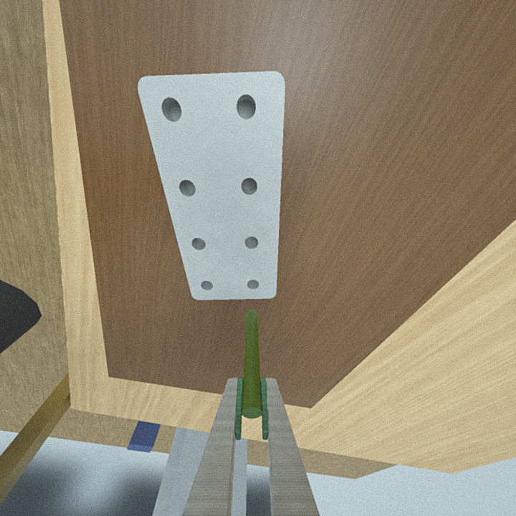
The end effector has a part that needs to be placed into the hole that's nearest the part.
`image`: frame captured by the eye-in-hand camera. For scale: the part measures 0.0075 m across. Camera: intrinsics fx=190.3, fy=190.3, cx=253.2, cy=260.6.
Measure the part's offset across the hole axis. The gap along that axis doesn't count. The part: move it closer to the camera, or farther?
Closer
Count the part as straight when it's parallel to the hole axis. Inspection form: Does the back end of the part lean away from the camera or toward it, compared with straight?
The back end leans 6° toward the camera.
